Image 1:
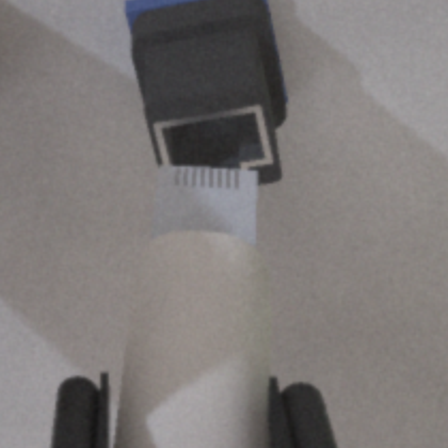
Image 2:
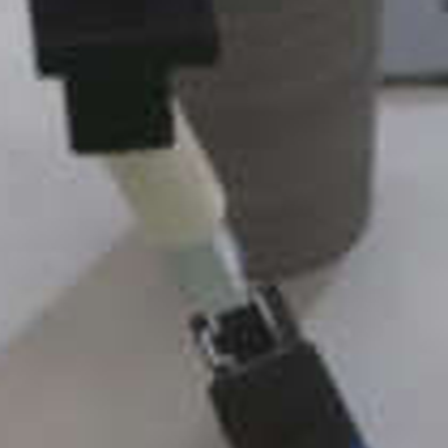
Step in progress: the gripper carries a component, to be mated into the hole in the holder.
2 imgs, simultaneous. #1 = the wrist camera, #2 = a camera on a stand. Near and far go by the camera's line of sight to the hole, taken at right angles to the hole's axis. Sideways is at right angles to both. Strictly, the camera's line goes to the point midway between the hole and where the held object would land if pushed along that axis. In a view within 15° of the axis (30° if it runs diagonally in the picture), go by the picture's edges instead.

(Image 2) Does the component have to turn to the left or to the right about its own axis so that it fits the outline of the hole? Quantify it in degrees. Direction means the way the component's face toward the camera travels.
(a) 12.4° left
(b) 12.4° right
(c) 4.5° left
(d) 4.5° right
b
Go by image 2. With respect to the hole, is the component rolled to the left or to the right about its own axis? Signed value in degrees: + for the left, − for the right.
+12.4
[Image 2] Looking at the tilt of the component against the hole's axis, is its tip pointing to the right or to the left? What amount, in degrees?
3.7° right
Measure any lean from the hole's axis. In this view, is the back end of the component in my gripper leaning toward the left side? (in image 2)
Yes
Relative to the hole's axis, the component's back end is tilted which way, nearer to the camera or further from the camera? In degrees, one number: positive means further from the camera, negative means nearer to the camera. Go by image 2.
+4.5
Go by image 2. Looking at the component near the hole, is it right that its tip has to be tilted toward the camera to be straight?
No
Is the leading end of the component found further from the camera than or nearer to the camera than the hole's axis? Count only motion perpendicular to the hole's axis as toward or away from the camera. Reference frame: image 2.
further
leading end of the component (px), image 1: (207, 188)
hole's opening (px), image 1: (213, 143)
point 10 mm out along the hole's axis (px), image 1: (215, 186)
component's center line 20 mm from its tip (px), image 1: (200, 302)
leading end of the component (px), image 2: (223, 286)
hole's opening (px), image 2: (246, 331)
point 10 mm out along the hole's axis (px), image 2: (227, 288)
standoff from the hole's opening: 10 mm
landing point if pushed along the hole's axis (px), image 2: (242, 328)
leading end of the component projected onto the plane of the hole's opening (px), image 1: (204, 146)
